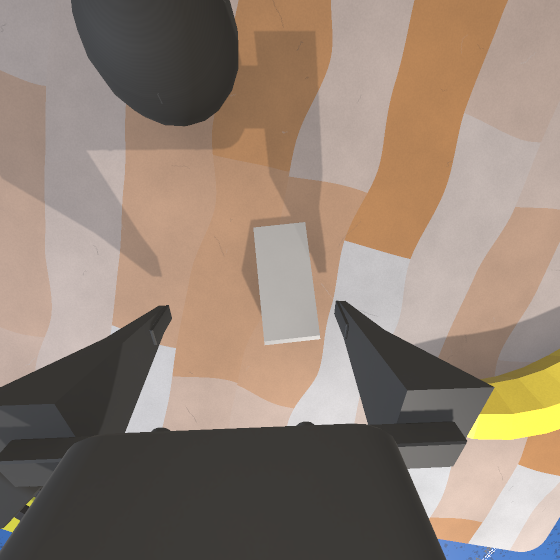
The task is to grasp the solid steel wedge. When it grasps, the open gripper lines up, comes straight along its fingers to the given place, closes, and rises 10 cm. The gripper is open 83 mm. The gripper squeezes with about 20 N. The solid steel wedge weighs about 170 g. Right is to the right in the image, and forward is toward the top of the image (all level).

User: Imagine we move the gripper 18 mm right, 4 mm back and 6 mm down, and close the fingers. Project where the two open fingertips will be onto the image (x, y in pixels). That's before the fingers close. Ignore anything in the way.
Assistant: [210, 314] and [364, 310]

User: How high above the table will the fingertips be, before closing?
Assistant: 10 mm

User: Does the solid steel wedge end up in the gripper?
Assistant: Yes.

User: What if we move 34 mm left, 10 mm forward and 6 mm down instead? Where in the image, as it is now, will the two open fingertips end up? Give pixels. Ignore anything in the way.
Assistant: [105, 290] and [268, 286]
